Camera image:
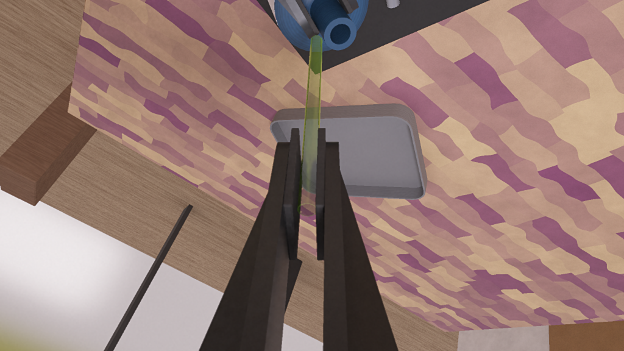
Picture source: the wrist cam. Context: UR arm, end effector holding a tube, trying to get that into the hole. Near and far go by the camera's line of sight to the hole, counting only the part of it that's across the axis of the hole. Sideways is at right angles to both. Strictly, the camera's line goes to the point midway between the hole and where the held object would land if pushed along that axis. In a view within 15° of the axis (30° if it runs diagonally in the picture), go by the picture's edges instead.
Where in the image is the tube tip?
(316, 40)

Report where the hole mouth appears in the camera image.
(340, 34)

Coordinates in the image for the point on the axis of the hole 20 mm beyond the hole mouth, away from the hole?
(352, 52)

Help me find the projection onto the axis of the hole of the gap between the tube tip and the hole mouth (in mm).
3.8

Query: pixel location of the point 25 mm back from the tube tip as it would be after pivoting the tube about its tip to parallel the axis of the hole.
(329, 65)

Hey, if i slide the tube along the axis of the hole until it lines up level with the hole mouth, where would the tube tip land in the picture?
(314, 37)

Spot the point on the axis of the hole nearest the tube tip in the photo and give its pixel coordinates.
(342, 37)

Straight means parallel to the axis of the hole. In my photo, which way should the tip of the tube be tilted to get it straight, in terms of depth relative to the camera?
Toward the camera

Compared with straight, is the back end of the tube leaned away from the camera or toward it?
Toward the camera

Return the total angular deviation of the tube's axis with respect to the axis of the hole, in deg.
15.0
